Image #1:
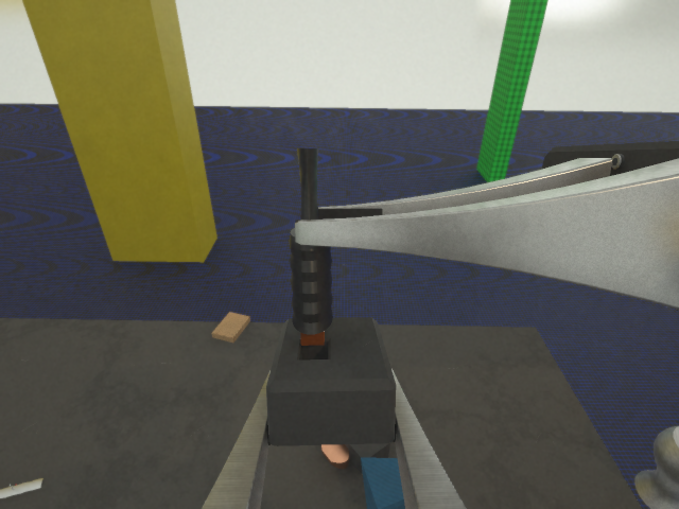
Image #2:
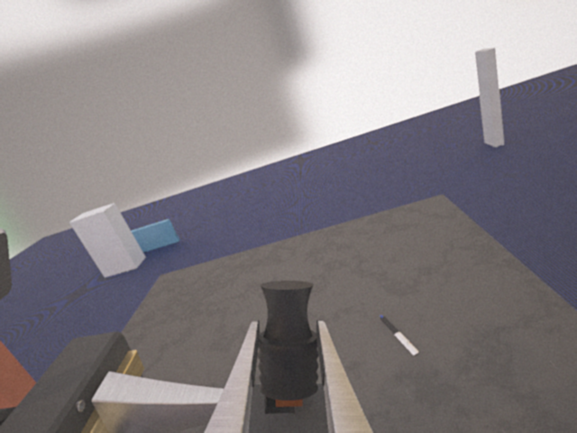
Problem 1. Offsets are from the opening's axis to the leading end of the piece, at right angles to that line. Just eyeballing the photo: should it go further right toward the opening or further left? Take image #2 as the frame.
It should go further left.
